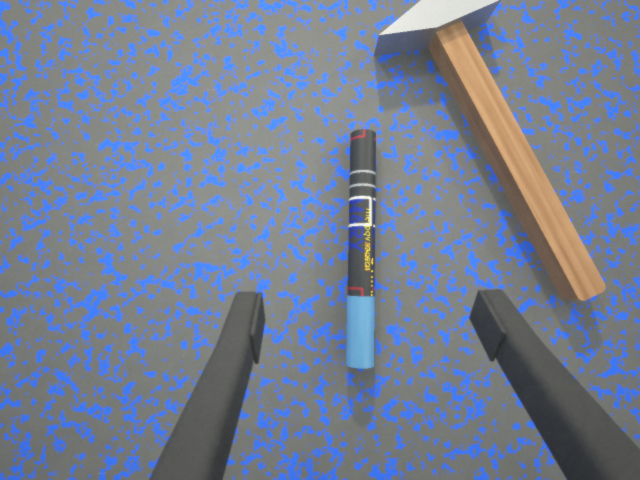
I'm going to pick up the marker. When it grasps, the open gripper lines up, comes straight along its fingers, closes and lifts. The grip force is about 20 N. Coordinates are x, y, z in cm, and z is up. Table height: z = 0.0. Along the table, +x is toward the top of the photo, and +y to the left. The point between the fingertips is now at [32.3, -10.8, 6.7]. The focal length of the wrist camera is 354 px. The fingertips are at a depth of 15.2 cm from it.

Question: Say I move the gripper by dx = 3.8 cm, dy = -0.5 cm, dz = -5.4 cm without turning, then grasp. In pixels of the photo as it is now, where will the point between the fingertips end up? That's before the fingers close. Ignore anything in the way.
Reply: [363, 233]

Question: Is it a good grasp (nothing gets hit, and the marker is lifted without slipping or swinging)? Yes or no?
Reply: Yes

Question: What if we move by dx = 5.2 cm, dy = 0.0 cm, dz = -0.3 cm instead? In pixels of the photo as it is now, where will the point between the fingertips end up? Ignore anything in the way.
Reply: [366, 188]

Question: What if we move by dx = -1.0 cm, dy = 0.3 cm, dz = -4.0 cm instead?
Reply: [353, 318]

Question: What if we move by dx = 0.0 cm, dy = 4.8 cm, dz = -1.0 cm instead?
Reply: [261, 303]

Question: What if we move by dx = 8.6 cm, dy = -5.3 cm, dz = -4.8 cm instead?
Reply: [444, 152]
